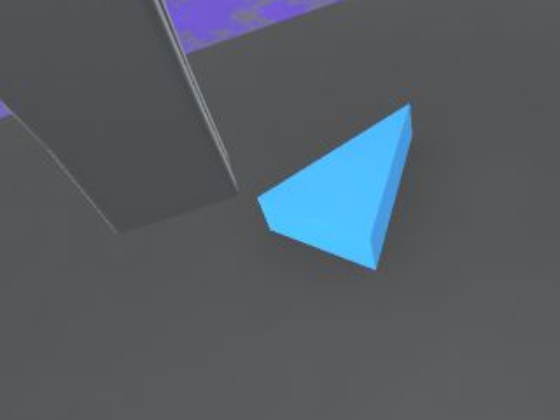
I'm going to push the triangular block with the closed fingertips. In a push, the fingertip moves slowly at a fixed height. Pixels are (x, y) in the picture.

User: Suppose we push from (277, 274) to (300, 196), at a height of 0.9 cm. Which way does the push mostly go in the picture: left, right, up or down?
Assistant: up

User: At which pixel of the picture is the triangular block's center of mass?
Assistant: (352, 190)

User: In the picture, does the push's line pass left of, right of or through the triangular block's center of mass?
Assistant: Left of it

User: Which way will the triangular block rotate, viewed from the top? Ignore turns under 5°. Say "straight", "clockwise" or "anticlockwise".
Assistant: clockwise
